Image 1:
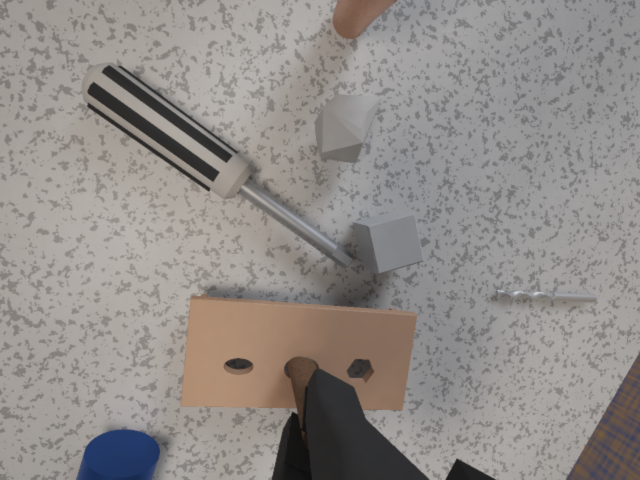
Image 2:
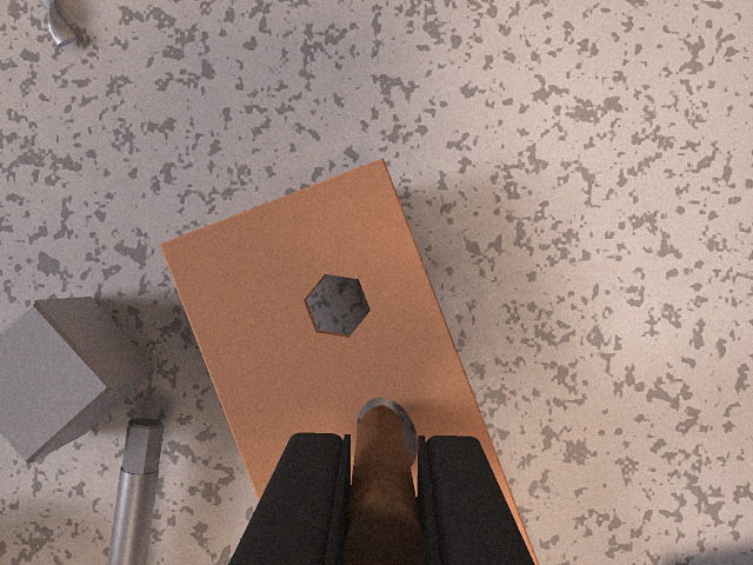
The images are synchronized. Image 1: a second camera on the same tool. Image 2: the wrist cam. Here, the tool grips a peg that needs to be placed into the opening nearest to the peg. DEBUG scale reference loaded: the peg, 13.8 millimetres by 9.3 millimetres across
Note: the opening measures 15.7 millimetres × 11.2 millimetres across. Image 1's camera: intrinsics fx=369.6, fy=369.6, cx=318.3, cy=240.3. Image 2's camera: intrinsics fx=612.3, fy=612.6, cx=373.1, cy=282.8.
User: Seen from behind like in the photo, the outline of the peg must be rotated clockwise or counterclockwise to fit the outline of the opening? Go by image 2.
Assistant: counterclockwise
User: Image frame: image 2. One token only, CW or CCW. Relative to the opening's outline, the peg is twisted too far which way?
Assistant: CW
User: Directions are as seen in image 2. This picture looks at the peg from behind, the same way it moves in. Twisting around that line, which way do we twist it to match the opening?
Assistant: Counterclockwise.
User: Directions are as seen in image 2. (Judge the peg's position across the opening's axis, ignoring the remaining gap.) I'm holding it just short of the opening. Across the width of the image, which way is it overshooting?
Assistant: To the left.
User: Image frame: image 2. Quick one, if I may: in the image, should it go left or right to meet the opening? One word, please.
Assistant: right
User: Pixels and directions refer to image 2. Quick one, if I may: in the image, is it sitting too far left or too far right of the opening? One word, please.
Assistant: left
